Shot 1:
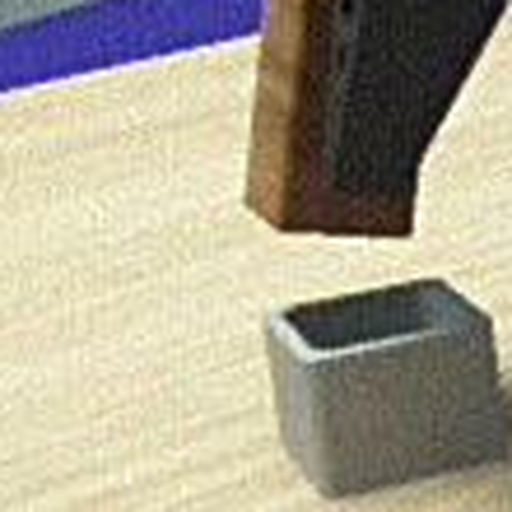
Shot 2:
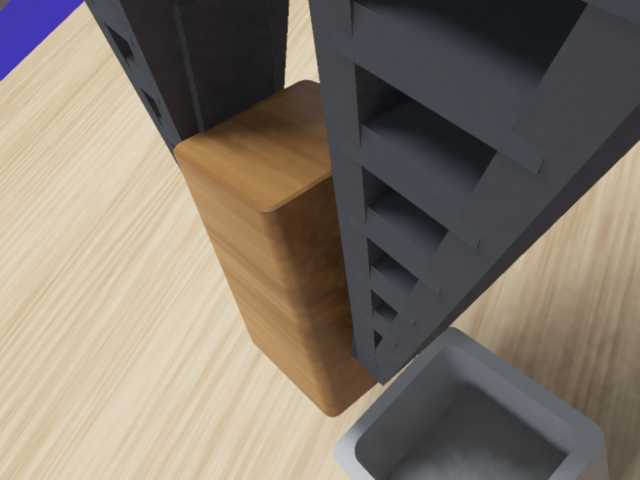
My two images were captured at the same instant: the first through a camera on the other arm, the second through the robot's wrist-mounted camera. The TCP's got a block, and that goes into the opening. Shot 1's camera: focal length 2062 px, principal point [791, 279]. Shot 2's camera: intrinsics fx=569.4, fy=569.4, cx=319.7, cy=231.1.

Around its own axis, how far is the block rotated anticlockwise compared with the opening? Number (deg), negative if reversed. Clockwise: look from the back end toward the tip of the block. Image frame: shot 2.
1
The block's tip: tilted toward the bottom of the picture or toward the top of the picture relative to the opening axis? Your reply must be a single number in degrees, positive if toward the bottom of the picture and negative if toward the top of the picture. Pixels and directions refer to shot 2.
9
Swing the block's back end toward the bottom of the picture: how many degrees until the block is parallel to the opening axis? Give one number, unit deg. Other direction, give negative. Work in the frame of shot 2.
9
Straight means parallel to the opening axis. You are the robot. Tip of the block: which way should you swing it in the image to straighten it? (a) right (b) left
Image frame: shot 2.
a
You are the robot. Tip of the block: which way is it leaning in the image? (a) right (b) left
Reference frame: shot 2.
b
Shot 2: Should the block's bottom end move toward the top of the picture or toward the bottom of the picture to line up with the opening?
down
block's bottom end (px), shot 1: [326, 222]
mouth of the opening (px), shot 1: [374, 316]
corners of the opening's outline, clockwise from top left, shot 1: [276, 312], [427, 281], [476, 320], [316, 354]
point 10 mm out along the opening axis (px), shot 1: [364, 241]
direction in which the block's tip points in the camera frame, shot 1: [-0.16, 0.97, 0.19]
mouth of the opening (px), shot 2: [457, 443]
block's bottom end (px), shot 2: [341, 335]
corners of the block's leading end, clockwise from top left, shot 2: [248, 339], [348, 267], [441, 330], [332, 423]
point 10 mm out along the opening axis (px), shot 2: [437, 410]
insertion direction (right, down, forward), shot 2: [0.39, 0.62, 0.69]
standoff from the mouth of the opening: 9 mm
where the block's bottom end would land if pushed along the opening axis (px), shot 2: [363, 364]
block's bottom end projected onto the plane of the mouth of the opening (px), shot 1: [335, 283]
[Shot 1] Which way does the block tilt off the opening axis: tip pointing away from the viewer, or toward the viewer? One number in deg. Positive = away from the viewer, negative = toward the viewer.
-3
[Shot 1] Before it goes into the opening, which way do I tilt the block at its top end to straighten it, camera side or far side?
Camera side
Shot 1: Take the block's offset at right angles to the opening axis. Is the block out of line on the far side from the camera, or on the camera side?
On the far side from the camera, 17 mm.
